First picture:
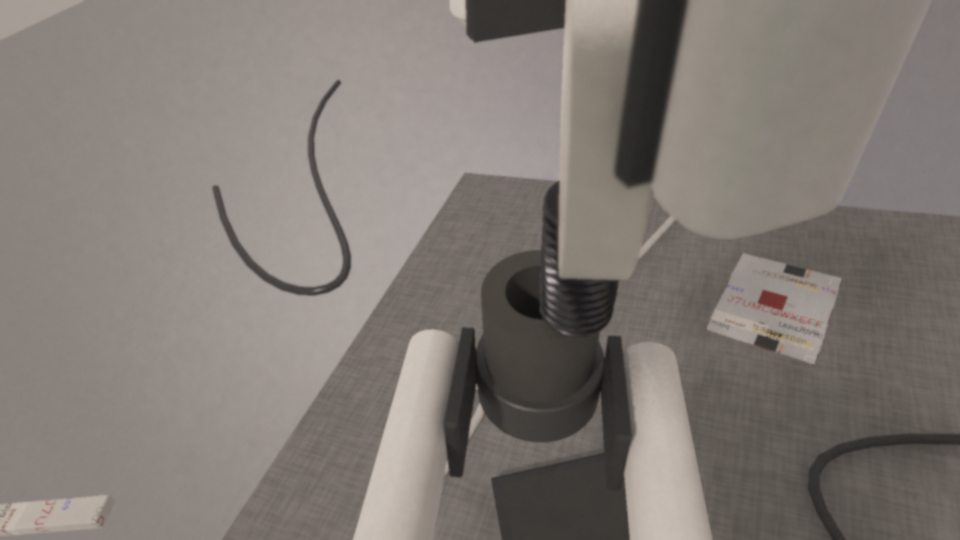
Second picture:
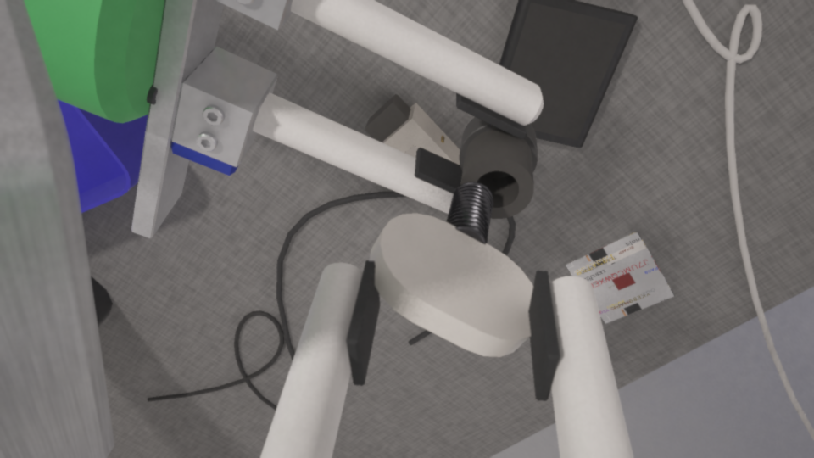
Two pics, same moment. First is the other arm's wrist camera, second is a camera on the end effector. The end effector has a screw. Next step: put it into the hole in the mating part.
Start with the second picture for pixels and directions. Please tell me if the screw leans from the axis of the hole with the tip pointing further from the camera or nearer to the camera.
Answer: Further
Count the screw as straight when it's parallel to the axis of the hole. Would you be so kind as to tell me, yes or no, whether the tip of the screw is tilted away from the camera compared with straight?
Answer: Yes
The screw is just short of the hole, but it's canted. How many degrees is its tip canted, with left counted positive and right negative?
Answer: -3°
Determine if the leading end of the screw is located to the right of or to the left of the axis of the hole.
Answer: Left
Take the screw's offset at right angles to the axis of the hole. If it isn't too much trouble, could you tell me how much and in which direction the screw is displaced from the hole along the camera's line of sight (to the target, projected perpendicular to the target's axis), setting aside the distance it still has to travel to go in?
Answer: 2 mm away from the camera
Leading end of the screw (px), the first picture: (576, 309)
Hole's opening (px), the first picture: (542, 291)
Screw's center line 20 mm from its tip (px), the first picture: (587, 196)
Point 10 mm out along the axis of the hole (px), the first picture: (544, 238)
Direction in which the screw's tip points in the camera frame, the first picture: [0.06, 0.67, 0.74]
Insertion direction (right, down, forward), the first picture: [0.04, 0.71, 0.70]
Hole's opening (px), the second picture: (496, 189)
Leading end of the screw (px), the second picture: (473, 198)
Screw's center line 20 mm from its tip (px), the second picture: (462, 247)
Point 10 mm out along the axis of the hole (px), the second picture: (495, 214)
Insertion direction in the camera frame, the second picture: [0.16, -0.61, 0.78]
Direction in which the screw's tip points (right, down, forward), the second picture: [0.21, -0.57, 0.79]
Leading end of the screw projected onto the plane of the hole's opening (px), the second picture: (473, 196)
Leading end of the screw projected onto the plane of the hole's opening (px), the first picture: (575, 313)
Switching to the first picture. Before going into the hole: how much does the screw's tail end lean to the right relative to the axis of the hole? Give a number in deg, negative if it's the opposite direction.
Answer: 0
